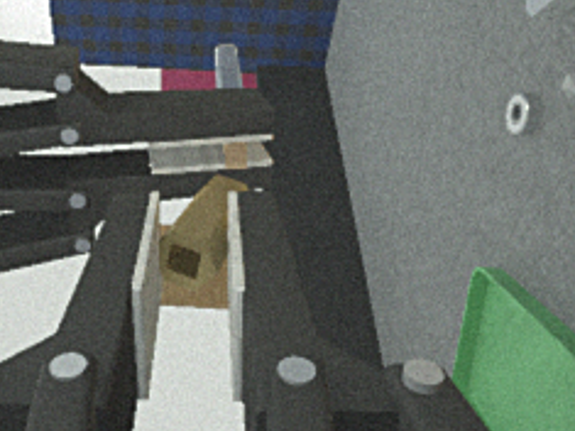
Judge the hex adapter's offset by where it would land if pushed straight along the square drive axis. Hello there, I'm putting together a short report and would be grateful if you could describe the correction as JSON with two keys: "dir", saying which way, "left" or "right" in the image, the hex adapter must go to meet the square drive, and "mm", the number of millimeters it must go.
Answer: {"dir": "right", "mm": 3.4}
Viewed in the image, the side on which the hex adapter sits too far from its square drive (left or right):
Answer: Left
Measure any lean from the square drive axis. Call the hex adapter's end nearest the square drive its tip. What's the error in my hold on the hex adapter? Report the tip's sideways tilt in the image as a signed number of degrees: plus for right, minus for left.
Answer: 18.5°
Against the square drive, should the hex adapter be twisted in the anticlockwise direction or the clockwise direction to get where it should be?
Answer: anticlockwise
